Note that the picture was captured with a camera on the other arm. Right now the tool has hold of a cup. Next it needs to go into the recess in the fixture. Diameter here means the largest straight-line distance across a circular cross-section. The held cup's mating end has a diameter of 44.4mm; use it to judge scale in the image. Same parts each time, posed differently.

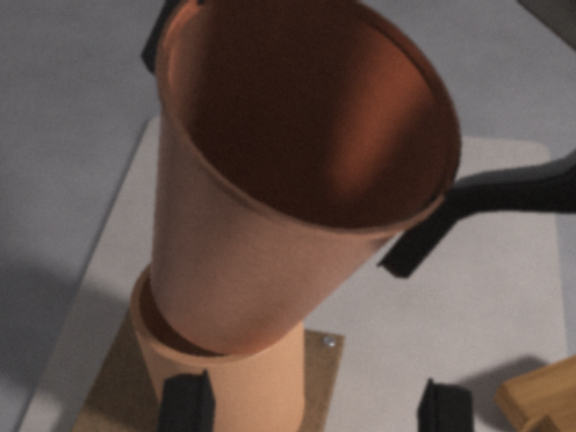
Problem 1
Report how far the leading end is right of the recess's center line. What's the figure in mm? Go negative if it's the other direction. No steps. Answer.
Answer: 3.9
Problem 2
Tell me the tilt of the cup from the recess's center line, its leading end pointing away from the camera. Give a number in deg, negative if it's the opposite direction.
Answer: 15
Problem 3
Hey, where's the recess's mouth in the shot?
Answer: [216, 295]

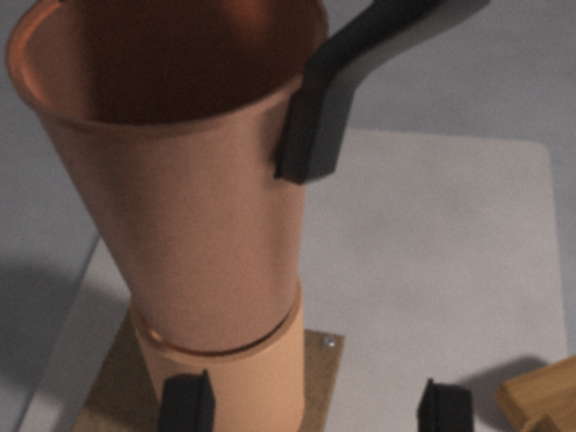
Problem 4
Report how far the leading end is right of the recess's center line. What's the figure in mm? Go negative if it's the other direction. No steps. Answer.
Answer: 0.7
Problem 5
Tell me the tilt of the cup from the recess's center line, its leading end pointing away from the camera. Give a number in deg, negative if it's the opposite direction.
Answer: -1
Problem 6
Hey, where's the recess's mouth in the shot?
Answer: [216, 295]

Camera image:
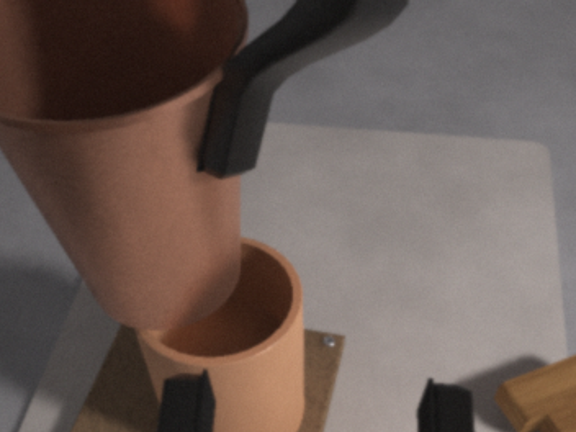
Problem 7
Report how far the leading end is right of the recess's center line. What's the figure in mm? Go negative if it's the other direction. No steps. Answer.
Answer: -13.2
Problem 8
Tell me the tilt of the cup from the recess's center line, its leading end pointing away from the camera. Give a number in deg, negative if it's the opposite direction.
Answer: 1
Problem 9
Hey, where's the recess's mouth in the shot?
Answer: [216, 295]

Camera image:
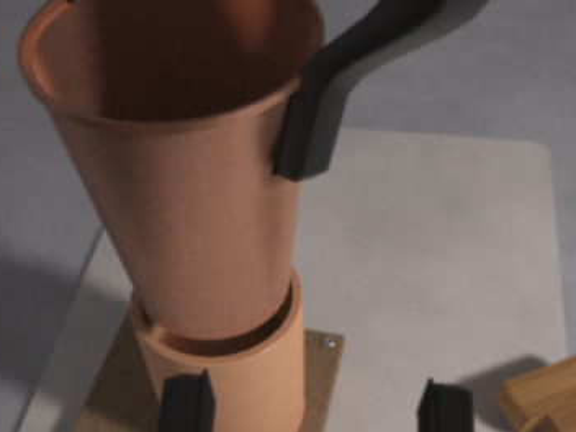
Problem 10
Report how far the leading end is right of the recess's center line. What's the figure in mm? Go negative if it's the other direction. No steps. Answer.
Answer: 0.2
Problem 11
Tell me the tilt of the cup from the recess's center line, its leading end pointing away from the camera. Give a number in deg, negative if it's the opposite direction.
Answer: 0
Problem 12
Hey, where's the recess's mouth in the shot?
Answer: [216, 295]

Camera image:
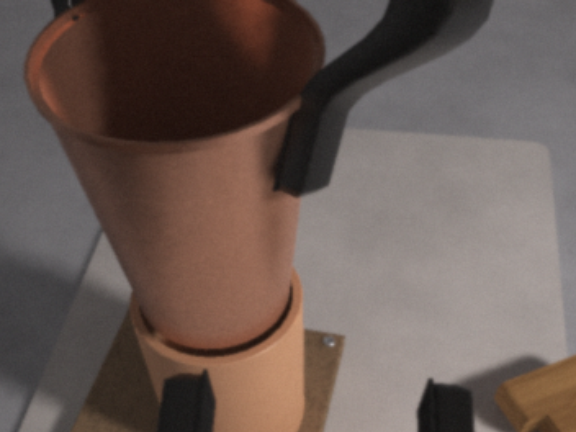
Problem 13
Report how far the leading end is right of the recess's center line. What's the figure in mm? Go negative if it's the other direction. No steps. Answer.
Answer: 0.0
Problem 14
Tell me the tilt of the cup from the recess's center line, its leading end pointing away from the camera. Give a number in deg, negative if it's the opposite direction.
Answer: 0
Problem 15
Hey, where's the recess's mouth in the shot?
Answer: [216, 295]

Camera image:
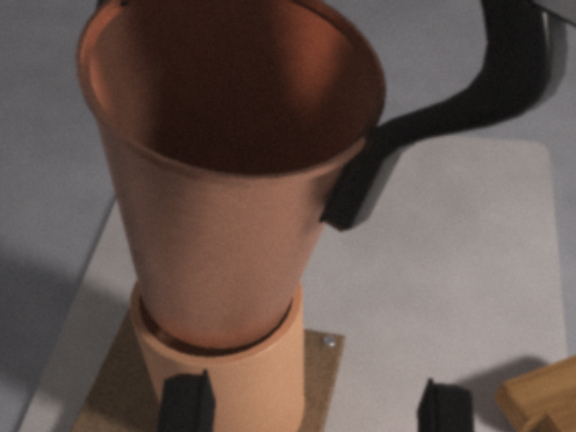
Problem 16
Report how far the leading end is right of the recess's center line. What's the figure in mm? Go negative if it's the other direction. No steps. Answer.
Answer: 0.6
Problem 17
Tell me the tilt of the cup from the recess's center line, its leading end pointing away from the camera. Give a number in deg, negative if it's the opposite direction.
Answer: 7
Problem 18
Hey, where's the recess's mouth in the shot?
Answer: [216, 295]

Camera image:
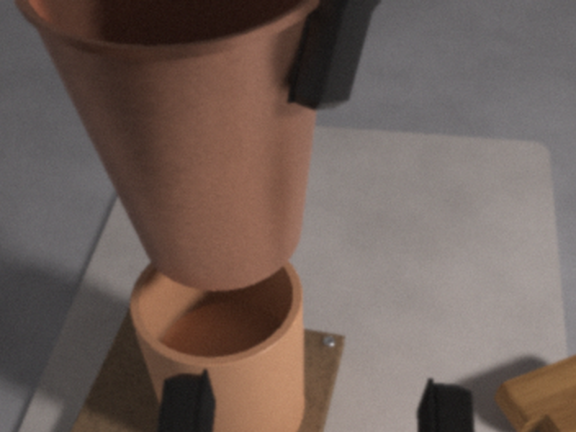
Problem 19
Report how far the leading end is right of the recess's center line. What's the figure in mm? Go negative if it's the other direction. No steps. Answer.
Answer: 4.6
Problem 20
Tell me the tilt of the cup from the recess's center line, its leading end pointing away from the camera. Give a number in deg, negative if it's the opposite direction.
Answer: 3
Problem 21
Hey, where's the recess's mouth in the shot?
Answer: [216, 295]

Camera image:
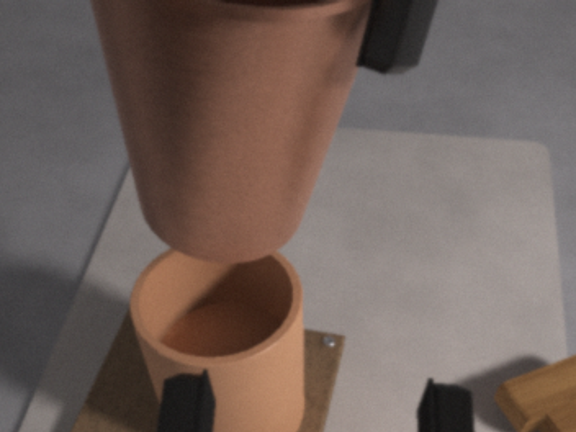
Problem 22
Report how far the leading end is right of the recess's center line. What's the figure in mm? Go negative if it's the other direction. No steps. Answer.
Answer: 5.9
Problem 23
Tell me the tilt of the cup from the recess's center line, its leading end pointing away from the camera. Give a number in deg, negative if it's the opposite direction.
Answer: 6
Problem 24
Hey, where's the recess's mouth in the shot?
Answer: [216, 295]
